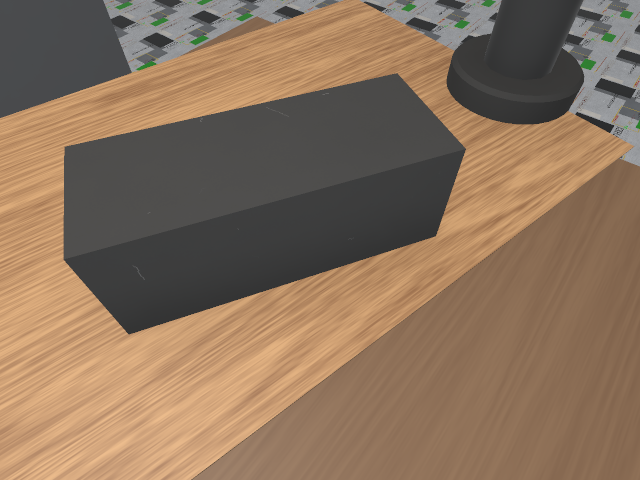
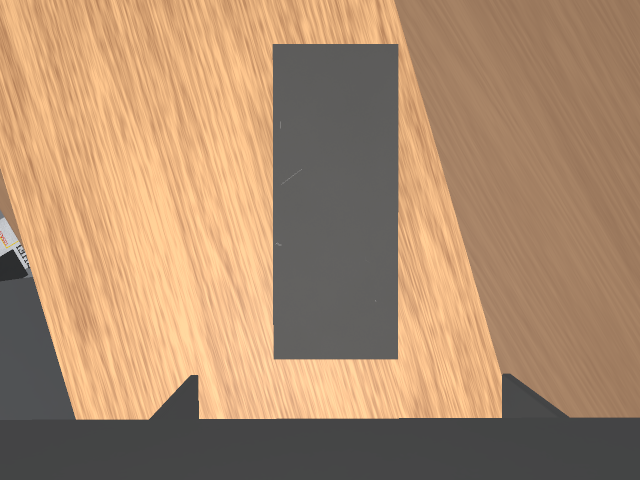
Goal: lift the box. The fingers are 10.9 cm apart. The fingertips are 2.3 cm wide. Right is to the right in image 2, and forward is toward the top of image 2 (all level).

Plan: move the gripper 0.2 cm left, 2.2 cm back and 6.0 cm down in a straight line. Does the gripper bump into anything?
No
